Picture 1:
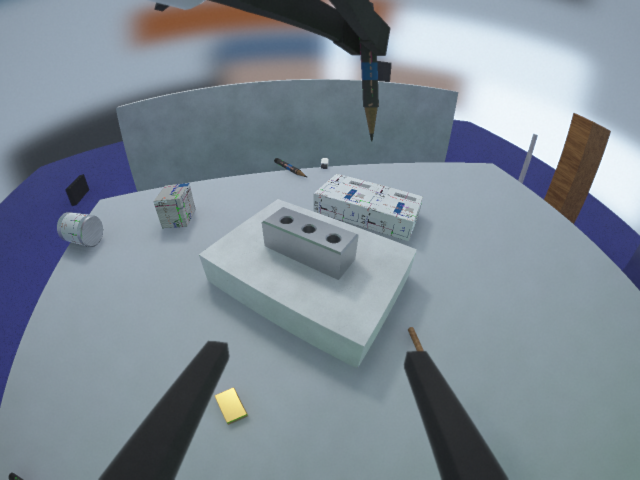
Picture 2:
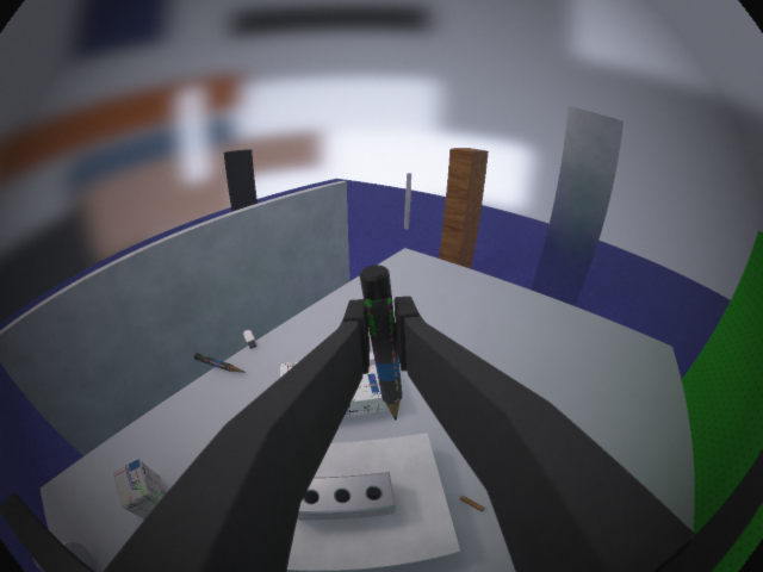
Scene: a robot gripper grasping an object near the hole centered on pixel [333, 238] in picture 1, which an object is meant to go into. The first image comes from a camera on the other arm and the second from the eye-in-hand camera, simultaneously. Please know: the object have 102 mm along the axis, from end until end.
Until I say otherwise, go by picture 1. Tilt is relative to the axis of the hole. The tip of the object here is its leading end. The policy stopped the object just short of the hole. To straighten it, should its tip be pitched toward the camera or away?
Its tip should be pitched away from the camera.

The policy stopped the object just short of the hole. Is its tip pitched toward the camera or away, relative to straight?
Its tip is pitched toward the camera.

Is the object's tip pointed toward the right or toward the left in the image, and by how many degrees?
Toward the right, 6°

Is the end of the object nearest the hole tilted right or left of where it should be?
right

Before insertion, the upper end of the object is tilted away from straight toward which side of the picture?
Left

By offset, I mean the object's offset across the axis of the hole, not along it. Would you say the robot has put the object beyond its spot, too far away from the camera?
Yes

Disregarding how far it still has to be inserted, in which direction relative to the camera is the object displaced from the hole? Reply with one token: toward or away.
away

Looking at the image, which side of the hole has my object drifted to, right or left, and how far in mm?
Right, 23 mm
